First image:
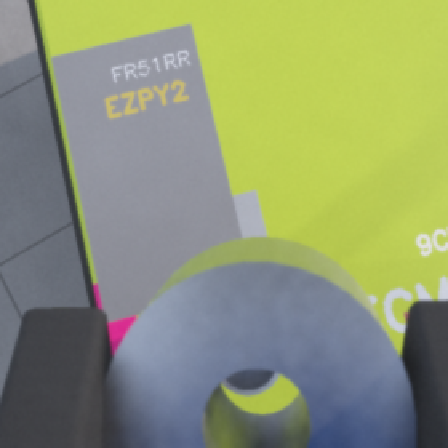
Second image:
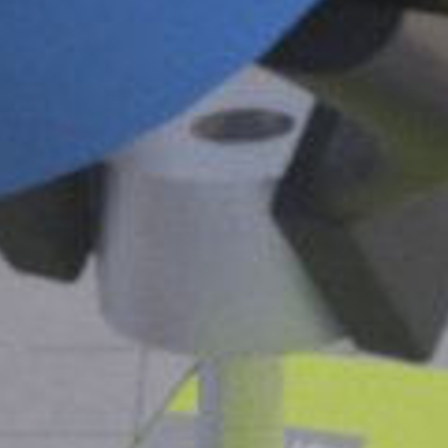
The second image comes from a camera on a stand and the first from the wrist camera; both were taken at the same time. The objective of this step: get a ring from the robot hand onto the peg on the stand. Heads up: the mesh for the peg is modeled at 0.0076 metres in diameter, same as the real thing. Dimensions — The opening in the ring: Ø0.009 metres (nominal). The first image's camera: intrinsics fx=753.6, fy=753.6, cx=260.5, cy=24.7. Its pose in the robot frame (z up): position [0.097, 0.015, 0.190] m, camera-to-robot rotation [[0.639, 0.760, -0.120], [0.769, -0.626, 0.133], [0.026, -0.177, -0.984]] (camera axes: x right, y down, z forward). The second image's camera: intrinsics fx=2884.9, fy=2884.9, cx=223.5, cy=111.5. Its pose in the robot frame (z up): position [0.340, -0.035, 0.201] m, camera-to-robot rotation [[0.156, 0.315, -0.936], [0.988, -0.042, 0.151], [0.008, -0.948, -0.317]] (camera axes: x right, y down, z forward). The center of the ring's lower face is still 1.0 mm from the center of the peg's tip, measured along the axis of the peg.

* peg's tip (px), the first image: (248, 359)
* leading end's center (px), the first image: (261, 367)
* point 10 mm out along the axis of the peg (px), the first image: (249, 387)
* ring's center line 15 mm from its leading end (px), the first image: (256, 423)
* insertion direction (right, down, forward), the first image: [-0.03, 0.18, 0.98]
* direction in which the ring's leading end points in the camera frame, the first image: [0.03, 0.14, 0.99]
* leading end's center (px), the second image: (252, 297)
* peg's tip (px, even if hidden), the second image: (242, 302)
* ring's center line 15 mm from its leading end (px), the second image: (242, 131)
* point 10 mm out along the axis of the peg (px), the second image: (243, 193)
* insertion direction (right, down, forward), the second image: [-0.01, 0.95, 0.32]
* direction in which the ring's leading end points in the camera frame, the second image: [0.06, 0.95, 0.32]
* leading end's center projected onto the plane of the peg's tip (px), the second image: (252, 308)
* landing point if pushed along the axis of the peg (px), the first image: (261, 365)
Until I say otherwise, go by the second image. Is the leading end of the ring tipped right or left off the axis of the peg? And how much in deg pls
right, 3.8°
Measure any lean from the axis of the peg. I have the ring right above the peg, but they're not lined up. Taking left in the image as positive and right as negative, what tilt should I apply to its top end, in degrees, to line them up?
-3.8°
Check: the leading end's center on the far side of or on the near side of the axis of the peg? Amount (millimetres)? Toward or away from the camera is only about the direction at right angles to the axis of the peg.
near side, 1.2 mm
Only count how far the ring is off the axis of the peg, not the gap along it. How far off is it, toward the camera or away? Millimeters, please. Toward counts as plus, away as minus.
+1.2 mm
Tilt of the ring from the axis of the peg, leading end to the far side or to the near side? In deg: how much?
far side, 0.3°
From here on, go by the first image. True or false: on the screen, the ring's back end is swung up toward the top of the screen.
False
